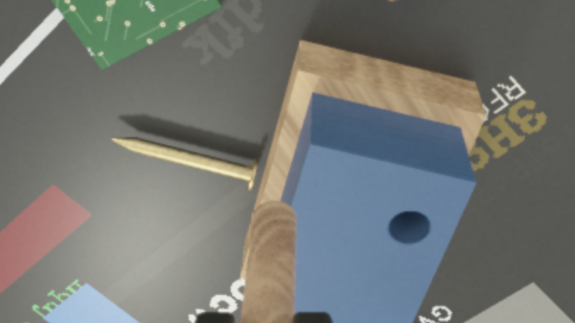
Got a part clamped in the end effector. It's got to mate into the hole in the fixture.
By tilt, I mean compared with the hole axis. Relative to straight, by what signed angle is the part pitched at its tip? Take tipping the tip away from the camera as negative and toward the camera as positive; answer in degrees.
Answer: -3.6°

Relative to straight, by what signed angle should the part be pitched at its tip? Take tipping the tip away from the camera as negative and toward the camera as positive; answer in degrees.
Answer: +3.6°

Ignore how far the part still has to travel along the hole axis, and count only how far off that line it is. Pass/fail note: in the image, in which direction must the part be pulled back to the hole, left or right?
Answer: Right

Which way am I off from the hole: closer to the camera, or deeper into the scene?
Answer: Closer to the camera.
